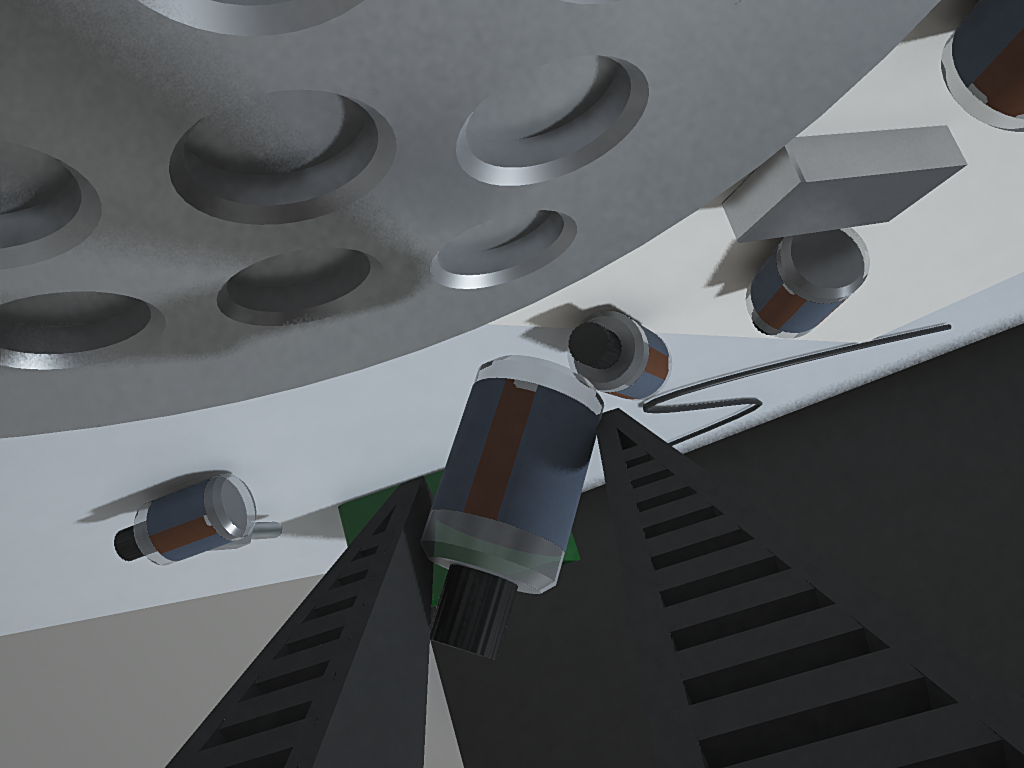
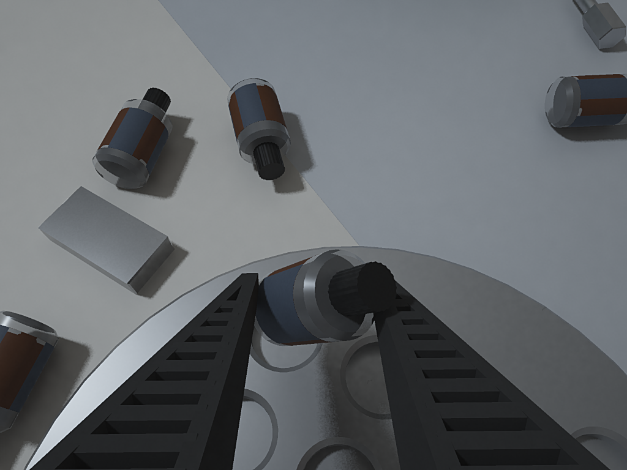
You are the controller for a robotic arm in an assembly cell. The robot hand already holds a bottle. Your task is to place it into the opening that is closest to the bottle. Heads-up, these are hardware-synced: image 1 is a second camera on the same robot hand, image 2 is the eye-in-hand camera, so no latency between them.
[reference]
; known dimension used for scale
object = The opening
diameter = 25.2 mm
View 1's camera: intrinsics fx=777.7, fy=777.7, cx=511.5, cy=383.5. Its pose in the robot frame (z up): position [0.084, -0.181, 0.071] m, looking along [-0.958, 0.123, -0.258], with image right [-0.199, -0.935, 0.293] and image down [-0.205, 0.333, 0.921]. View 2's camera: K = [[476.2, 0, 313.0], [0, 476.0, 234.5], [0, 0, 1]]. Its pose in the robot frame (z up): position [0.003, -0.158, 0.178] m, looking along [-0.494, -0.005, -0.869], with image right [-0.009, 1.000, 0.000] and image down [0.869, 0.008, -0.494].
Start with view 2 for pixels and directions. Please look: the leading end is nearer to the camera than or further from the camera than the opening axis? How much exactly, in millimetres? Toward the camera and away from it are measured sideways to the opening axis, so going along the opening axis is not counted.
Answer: Nearer, 1 mm

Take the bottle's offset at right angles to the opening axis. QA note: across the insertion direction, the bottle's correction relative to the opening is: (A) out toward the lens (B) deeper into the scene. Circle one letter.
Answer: B

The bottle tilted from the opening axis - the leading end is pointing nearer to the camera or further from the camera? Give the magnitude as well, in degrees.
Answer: Further, 20 deg

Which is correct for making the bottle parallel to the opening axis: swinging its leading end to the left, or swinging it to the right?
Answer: Right
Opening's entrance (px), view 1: (504, 252)
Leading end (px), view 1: (543, 380)
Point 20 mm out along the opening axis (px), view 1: (535, 348)
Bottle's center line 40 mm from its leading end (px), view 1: (476, 600)
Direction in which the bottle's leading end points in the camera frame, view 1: [0.29, -0.90, 0.34]
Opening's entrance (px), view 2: (284, 331)
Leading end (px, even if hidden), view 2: (281, 308)
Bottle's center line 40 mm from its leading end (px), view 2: (357, 290)
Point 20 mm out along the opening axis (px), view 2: (281, 312)
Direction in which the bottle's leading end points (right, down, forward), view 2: [-0.52, 0.23, 0.82]
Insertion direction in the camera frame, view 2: [0.00, 0.49, 0.87]
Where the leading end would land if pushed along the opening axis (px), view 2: (285, 334)
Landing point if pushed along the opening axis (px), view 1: (500, 251)
